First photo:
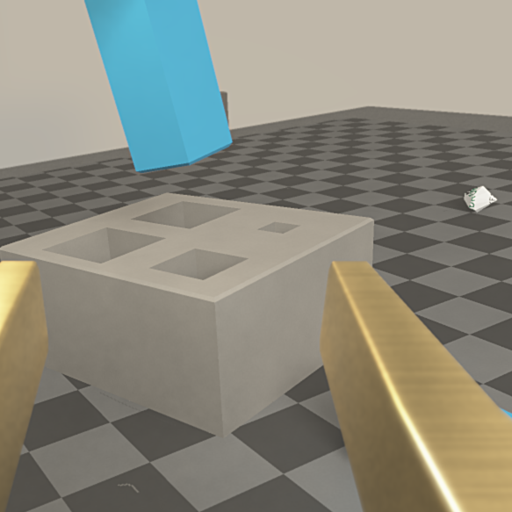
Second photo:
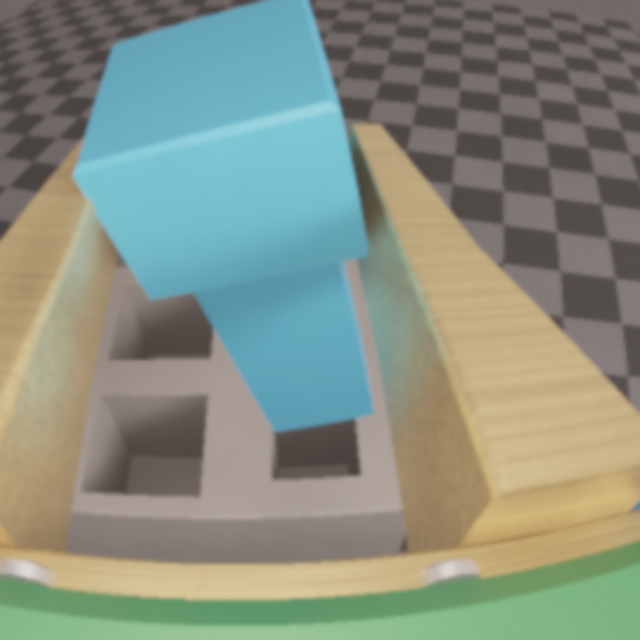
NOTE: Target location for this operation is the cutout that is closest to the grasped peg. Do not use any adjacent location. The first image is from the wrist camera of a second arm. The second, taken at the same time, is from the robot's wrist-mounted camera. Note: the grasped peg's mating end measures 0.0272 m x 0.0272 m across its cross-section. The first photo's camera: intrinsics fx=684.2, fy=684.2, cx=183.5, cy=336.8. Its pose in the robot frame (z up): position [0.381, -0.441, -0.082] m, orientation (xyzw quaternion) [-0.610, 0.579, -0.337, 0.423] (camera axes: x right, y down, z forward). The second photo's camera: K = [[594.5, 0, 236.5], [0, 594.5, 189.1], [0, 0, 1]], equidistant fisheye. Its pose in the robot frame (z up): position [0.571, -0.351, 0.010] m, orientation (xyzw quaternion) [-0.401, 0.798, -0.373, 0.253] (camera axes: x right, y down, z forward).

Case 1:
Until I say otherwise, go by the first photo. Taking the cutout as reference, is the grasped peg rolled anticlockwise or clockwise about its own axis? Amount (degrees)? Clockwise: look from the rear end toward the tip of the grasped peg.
2° anticlockwise
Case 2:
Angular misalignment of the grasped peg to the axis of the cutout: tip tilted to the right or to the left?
right
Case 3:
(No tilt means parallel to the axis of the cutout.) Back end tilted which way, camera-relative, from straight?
Away from the camera.
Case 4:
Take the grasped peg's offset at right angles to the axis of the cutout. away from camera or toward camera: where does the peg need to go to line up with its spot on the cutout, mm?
away from camera, 5.0 mm
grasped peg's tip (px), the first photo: [185, 159]
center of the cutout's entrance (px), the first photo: [198, 263]
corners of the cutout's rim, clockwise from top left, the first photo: [148, 268], [195, 248], [249, 258], [203, 280]
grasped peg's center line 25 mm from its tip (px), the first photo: [166, 93]
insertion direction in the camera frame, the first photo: [0.08, 0.91, 0.42]
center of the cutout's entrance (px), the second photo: [314, 440]
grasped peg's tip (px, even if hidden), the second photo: [319, 382]
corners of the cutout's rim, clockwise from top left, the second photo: [270, 406], [354, 401], [361, 475], [270, 480]
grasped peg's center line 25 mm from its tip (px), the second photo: [302, 335]
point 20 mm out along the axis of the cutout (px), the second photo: [314, 410]
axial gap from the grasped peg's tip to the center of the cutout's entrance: 43.5 mm
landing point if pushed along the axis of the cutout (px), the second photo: [319, 453]
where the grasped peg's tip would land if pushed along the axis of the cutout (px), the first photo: [193, 267]
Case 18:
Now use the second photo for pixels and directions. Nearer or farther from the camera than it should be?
nearer
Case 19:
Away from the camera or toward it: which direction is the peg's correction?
Away from the camera.
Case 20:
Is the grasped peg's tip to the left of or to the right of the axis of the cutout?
right
